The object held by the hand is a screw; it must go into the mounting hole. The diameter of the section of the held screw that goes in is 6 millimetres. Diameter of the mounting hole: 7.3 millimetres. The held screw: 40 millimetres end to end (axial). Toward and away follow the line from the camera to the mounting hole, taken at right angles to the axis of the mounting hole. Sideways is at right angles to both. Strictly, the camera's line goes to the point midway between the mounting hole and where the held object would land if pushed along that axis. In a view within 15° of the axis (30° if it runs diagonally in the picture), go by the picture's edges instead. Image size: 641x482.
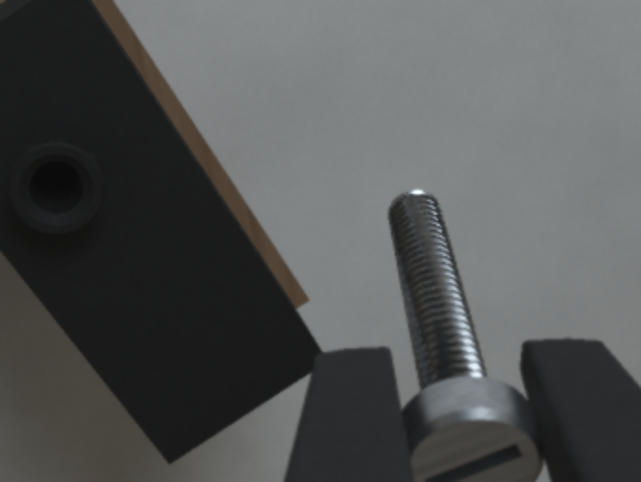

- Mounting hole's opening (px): (56, 190)
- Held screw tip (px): (414, 212)
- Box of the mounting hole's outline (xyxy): [29, 164, 83, 216]
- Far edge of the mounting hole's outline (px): (71, 212)
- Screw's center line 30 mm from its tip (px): (454, 387)
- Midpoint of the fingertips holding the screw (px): (455, 359)
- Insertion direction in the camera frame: [-0.17, -0.36, 0.92]
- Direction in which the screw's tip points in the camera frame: [0.03, -0.58, 0.82]
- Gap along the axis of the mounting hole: 35 mm
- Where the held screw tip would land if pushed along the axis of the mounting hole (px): (331, 140)
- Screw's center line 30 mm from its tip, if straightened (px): (532, 314)
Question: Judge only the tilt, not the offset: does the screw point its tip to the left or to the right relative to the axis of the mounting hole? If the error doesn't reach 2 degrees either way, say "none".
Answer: Right
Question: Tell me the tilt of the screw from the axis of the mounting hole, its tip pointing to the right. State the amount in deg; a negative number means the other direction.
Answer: 16
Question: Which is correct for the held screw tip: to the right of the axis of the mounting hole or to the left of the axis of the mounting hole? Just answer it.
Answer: Right
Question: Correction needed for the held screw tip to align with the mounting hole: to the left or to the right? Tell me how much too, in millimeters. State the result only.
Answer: Left, 36 mm
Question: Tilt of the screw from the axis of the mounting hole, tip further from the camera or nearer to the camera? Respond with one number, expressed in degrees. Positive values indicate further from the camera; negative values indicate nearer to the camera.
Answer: -7
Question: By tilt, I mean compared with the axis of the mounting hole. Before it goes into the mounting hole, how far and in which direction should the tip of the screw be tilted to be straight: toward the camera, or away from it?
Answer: 7° away from the camera
